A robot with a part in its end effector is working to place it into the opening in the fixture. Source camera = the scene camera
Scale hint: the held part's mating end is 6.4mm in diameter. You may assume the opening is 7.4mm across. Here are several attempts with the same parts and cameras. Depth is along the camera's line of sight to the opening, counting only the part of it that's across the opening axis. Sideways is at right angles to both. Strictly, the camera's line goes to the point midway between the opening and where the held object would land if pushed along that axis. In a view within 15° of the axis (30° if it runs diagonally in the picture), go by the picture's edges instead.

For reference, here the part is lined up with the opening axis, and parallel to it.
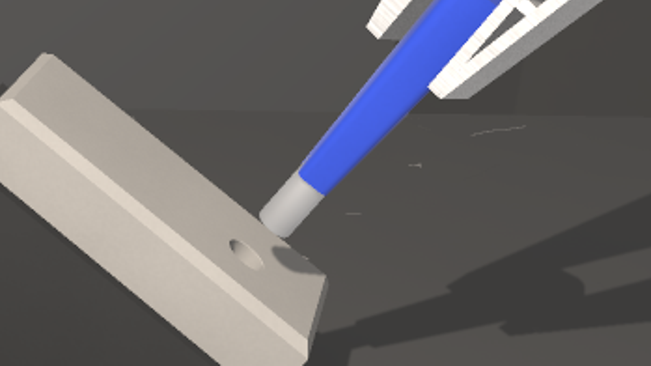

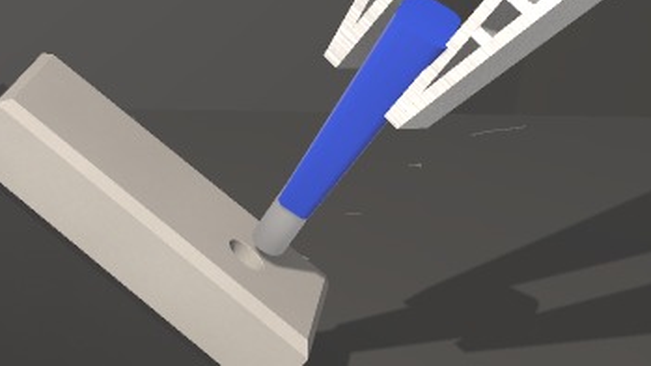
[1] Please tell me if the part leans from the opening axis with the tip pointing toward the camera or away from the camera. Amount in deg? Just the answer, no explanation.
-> away, 16°
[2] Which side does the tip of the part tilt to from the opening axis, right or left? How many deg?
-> right, 5°
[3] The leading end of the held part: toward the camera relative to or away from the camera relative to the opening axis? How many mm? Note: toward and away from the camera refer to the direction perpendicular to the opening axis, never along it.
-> away, 4.4 mm
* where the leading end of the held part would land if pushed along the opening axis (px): [258, 252]

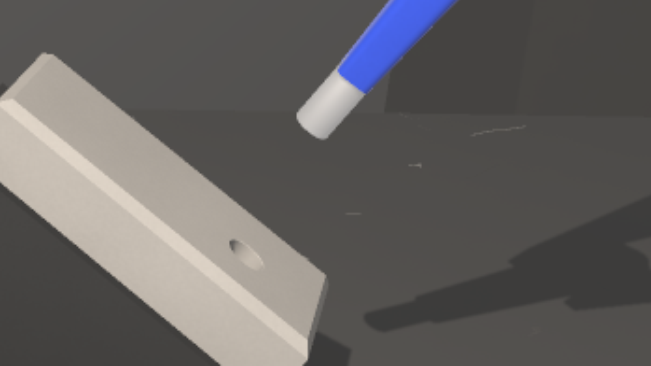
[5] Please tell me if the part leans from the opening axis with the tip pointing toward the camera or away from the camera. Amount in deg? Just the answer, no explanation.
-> 0°
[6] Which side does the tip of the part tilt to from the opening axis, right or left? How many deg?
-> 0°
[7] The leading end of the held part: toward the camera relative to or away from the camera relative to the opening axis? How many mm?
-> toward, 6.6 mm
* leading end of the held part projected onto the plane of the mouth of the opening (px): [210, 241]

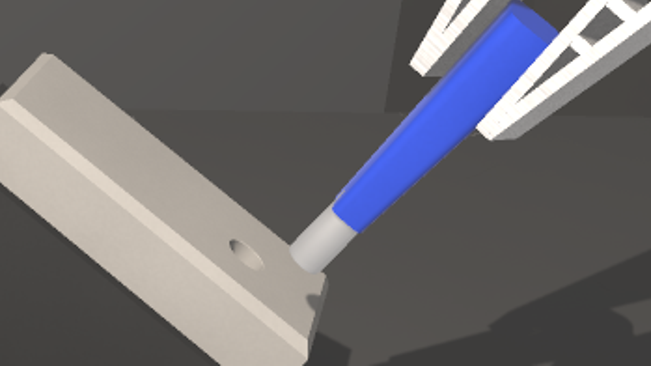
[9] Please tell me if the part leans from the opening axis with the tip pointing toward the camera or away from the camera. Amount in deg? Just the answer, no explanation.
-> 0°
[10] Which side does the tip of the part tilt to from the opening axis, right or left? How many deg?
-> left, 2°
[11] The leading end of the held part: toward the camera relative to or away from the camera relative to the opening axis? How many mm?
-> toward, 10.0 mm
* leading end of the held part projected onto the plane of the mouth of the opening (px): [265, 301]

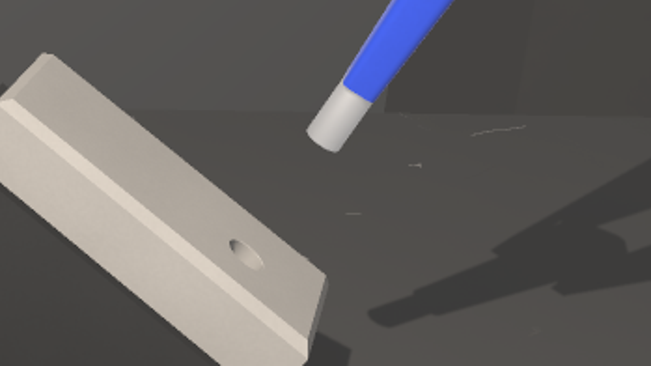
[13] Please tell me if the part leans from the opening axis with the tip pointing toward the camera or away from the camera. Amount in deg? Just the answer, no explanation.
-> toward, 1°
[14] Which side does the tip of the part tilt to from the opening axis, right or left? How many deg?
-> right, 6°
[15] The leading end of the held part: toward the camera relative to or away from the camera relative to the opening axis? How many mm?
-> away, 0.6 mm
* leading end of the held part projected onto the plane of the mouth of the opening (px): [233, 241]
